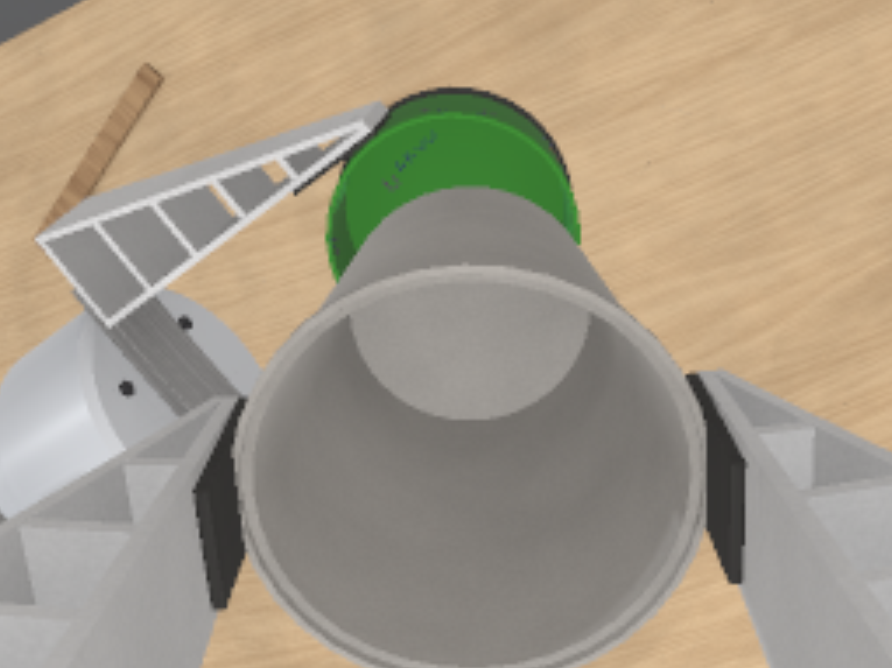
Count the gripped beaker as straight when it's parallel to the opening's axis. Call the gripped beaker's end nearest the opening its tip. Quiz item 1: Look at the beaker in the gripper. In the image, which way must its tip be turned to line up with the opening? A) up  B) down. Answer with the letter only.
A

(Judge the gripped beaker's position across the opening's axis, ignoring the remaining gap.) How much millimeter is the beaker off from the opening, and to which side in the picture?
4.0 mm to the right

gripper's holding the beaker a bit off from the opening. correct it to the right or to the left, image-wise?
to the left
